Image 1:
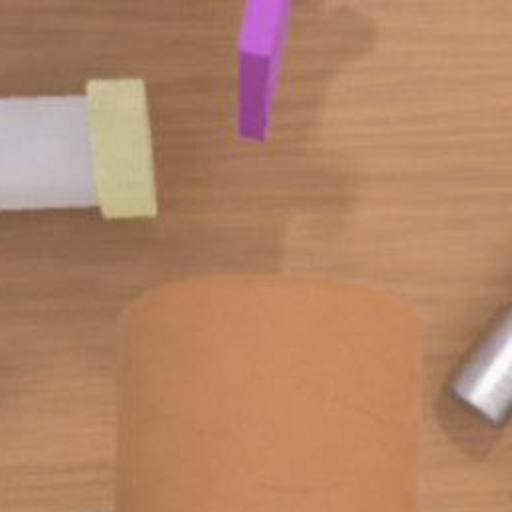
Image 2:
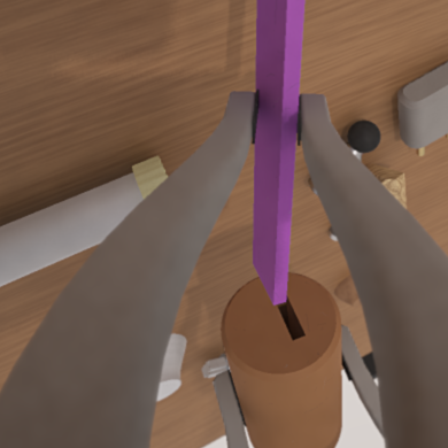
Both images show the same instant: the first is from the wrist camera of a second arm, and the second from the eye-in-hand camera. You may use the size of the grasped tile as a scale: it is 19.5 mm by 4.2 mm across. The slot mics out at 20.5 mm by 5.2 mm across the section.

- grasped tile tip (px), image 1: [252, 99]

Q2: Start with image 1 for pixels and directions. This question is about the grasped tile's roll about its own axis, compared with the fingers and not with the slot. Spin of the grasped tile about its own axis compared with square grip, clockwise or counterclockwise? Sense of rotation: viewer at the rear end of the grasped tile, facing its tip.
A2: counterclockwise
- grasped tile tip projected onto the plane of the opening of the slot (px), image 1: [247, 308]
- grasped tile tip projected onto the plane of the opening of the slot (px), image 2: [276, 333]
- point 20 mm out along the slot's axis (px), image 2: [284, 281]

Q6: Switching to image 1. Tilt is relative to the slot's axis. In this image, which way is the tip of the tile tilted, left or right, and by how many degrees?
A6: Left, 9 degrees

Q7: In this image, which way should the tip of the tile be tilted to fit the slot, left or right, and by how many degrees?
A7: Right, 9 degrees

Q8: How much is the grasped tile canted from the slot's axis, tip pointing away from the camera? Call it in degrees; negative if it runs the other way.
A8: -5

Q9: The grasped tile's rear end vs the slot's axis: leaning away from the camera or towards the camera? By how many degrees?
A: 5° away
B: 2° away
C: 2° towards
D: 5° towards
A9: A

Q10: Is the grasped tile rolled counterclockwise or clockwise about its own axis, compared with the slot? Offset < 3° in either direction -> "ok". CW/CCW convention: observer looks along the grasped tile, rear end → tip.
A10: ok
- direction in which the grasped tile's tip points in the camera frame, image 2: [-0.03, 0.89, 0.46]

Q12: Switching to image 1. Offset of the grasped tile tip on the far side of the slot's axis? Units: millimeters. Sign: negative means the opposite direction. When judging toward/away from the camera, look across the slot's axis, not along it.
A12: -5

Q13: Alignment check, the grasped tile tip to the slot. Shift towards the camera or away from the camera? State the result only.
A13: away
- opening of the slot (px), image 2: [288, 314]
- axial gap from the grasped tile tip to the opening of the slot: 29 mm

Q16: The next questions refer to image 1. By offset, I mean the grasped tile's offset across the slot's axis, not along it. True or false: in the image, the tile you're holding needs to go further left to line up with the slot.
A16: False

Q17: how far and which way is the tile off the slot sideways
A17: 7 mm left
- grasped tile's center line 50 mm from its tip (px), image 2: [273, 148]
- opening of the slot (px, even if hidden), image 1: [294, 319]
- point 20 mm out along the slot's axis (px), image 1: [297, 184]
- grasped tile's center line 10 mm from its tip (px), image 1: [264, 33]
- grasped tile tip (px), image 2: [268, 282]
